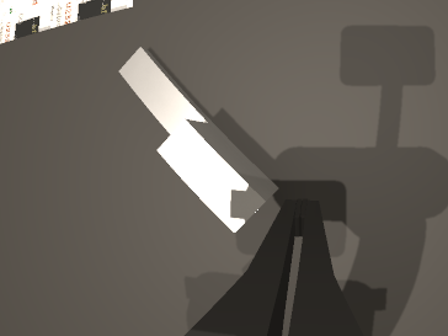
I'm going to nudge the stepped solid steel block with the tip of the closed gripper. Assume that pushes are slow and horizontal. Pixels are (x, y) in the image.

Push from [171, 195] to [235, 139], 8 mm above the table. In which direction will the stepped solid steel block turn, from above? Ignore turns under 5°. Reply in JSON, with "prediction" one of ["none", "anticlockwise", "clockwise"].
{"prediction": "anticlockwise"}
